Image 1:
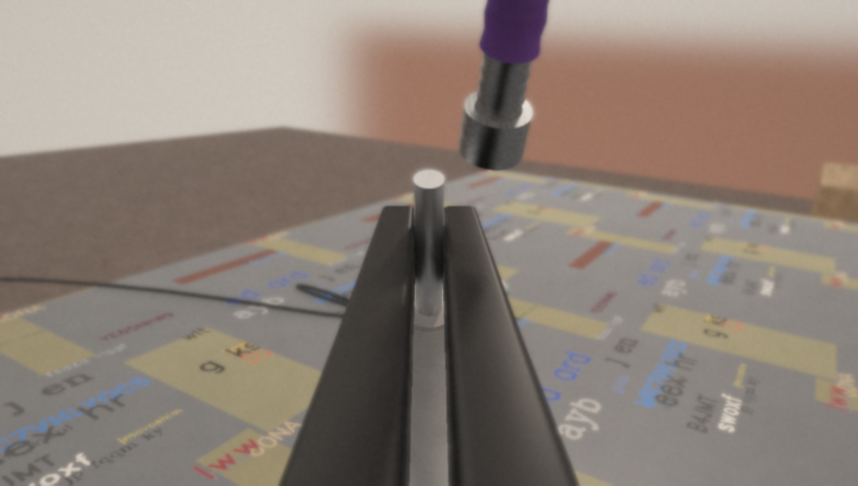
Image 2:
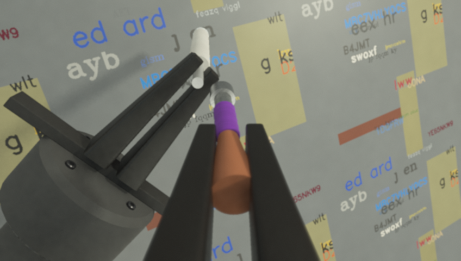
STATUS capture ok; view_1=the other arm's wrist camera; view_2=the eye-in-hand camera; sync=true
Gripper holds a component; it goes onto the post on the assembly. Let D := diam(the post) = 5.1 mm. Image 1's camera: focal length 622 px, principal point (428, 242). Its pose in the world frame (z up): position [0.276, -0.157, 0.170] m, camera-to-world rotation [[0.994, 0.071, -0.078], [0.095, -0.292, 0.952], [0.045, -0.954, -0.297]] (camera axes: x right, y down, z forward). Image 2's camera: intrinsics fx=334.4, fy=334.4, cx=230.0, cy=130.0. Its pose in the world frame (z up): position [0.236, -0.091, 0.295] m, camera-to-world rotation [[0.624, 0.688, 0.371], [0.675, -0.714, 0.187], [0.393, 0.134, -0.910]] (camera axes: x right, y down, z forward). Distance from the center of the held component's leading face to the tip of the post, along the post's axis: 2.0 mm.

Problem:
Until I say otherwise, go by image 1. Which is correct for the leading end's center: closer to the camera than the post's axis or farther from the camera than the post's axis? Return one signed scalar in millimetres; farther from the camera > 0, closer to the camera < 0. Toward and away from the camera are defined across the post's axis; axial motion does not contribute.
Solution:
5.5
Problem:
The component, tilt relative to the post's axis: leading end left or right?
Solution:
Left
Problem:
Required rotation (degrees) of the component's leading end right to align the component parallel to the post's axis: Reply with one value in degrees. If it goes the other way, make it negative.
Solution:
5
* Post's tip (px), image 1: (429, 178)
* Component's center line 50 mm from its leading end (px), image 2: (230, 156)
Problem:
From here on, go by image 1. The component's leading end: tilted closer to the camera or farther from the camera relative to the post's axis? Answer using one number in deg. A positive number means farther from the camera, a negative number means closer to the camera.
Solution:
3
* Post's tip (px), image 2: (197, 82)
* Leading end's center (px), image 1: (490, 151)
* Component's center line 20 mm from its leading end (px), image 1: (511, 38)
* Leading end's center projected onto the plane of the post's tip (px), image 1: (489, 161)
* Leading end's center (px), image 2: (221, 91)
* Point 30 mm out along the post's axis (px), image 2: (196, 107)
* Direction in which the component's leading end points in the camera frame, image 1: [-0.08, 0.69, 0.72]
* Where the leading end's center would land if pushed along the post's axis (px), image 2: (221, 90)
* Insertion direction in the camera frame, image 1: [0.00, 0.74, 0.67]
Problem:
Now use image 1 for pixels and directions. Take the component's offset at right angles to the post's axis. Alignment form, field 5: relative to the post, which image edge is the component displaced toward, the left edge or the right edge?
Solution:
Right edge
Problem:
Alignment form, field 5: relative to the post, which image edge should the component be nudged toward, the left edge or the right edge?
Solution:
Left edge
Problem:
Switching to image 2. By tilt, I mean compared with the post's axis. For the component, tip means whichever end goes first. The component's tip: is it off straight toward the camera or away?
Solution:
Toward, by 6°.
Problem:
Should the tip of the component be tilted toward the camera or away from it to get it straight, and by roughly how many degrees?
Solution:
Away from the camera, 6°
